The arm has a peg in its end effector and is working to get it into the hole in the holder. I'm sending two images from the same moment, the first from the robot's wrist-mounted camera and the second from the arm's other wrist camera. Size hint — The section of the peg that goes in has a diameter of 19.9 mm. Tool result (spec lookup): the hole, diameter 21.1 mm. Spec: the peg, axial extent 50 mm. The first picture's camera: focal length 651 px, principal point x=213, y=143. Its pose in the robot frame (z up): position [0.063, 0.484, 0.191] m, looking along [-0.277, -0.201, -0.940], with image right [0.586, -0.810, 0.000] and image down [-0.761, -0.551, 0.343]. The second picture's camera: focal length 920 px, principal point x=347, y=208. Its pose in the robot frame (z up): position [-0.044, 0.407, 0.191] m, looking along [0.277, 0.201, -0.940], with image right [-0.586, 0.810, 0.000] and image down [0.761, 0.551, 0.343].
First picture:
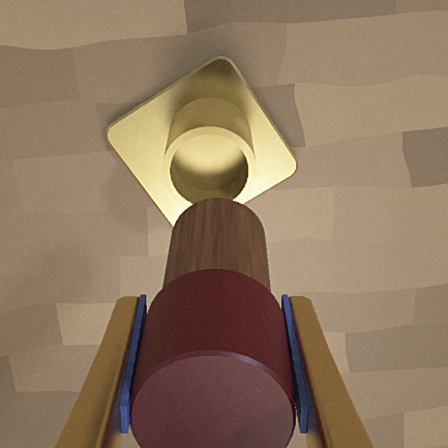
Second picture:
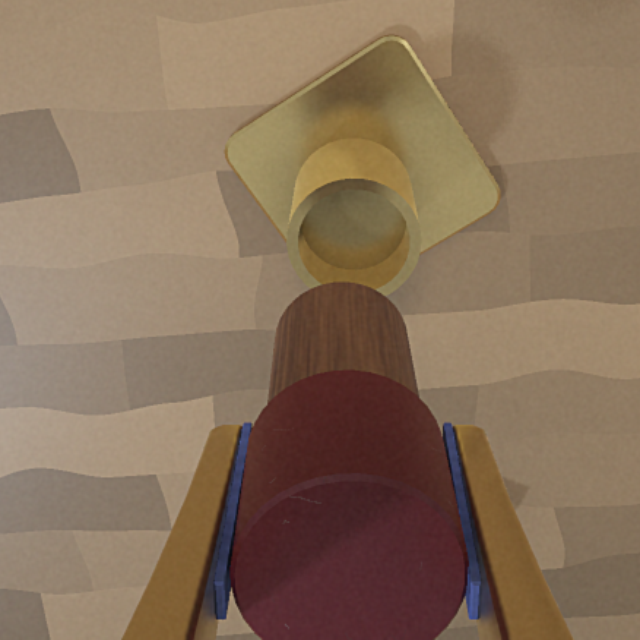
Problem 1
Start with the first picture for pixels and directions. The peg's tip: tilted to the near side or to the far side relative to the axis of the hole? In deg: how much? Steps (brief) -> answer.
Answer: If it were straight, the peg would be seen about 29° from end-on
It's seen about 30° from end-on
Its rear end leans 30 - 29 = 1° to the far side, so its tip points to the near side
Answer: 1° to the near side

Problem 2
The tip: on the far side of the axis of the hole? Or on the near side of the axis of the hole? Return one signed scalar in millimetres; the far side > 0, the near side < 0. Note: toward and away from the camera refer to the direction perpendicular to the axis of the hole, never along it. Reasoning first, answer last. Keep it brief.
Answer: The first picture: tip at x=218, y=240, hole at x=209, y=171
The second picture: tip at x=341, y=343, hole at x=354, y=242
Let g be the gap along the axis, d the offset away from the first picture's camera, and s the offset to the right in the first picture
s ≈ 2.1 mm
In the first picture it looks 14.3 mm out along the axis: 0.38 g + 0.92 d - 0.01 s = 14.3
In the second picture it looks 14.9 mm out along the axis: 0.38 g - 0.93 d - 0.02 s = 14.9
Solving: g = 38.5 mm, d = -0.3 mm
Answer: -0.3

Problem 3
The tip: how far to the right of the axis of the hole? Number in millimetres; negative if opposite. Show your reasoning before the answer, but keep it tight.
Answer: Tip at x=218, y=240, hole at x=209, y=171
Gap along the axis ≈ 38.6 mm
Pushed straight in, it lands at x=217, y=170
Its miss has a component of 7.9 px right
Scale that way ≈ 3.76 px/mm
Offset = 7.9 / 3.76 = 2.1 mm
Answer: 2.1
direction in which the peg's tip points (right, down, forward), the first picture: [0.02, -0.36, 0.93]
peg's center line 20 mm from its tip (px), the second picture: x=344, y=415
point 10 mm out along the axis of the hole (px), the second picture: x=354, y=263
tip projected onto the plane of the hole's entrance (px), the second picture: x=342, y=244
